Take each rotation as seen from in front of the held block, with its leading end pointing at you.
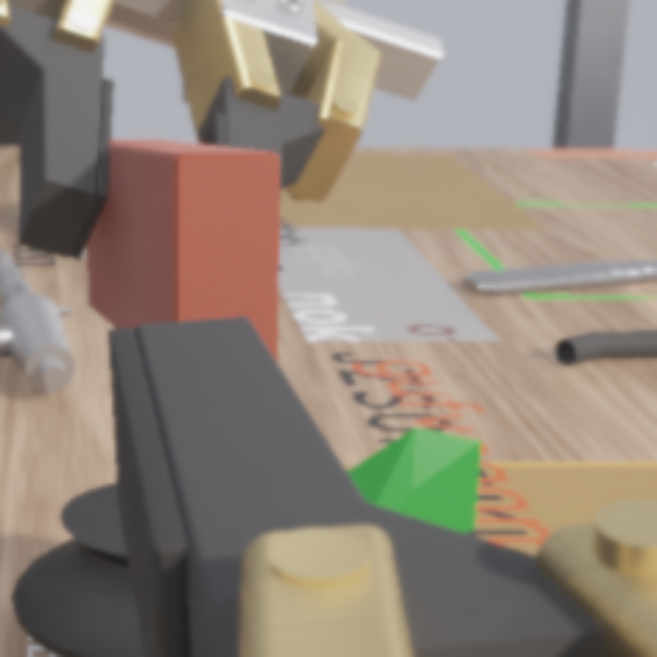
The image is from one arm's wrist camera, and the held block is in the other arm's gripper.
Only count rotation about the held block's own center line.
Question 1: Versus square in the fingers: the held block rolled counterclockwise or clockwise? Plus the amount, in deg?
counterclockwise, 17 degrees
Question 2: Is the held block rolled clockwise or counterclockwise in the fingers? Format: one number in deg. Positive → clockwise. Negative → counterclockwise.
-17
